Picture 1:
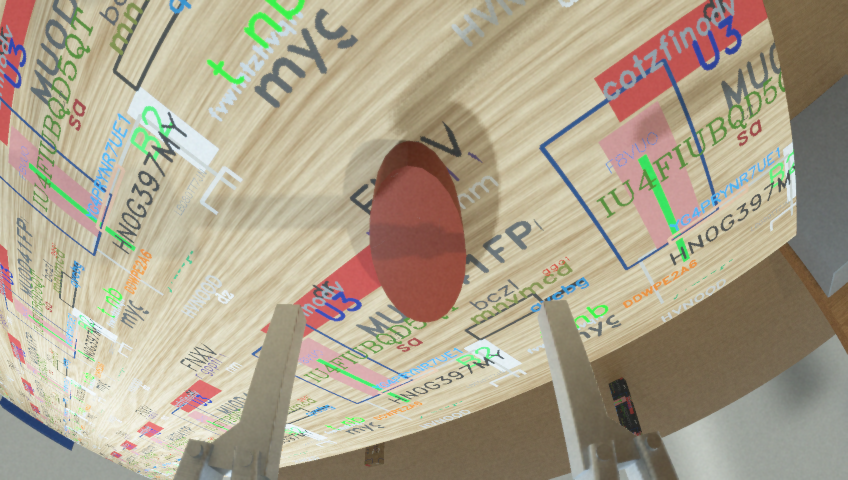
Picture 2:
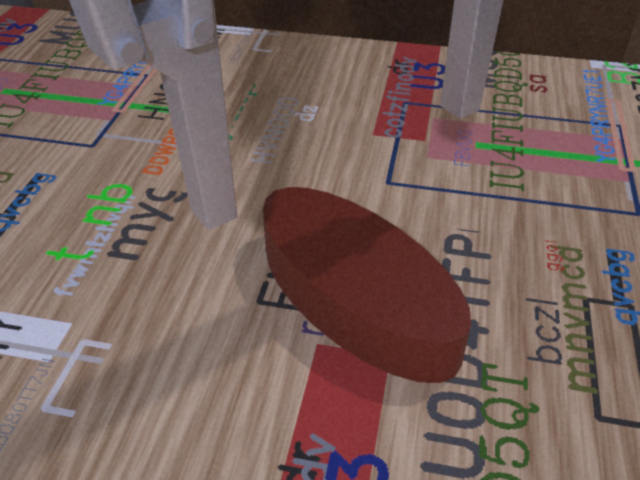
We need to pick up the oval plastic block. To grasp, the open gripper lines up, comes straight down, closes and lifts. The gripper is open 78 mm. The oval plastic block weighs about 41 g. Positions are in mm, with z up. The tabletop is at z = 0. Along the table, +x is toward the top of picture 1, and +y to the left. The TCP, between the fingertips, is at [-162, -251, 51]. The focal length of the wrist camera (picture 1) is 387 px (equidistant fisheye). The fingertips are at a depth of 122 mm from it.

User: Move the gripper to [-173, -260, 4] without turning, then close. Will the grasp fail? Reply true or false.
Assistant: false
